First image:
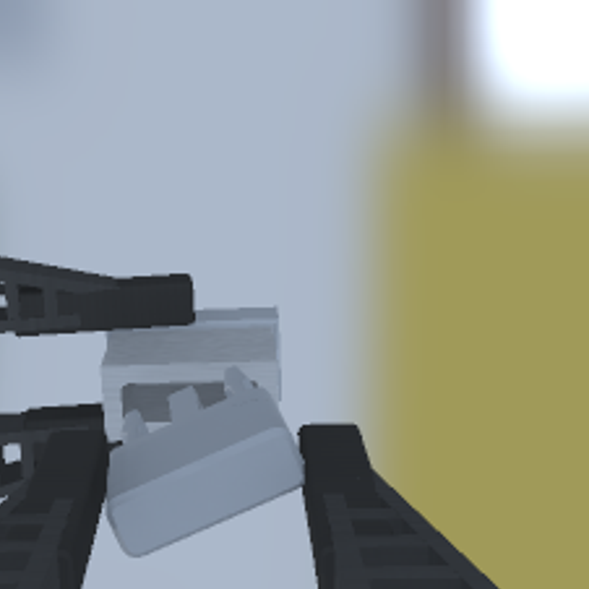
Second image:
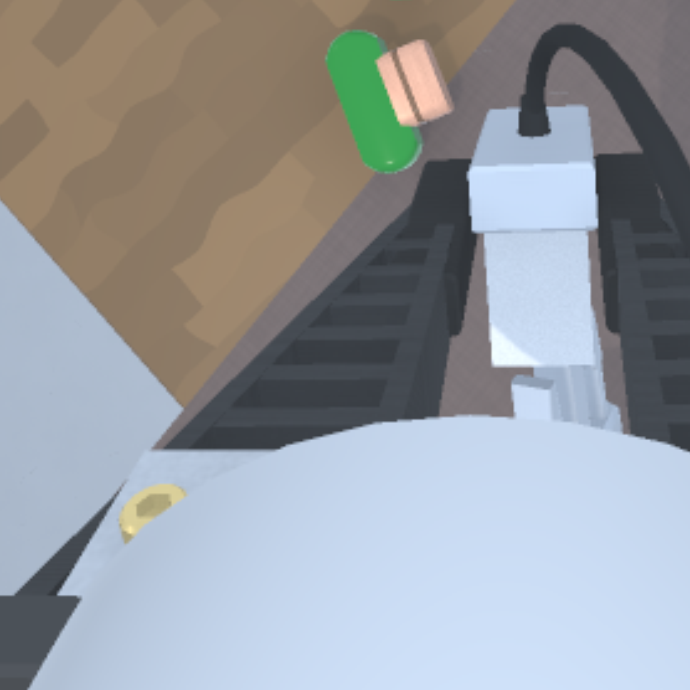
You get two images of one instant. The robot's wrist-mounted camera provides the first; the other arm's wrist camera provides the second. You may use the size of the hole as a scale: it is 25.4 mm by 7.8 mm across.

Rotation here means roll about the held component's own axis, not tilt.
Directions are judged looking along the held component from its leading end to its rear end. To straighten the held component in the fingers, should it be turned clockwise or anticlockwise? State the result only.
anticlockwise

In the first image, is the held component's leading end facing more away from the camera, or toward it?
away

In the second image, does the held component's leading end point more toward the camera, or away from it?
toward
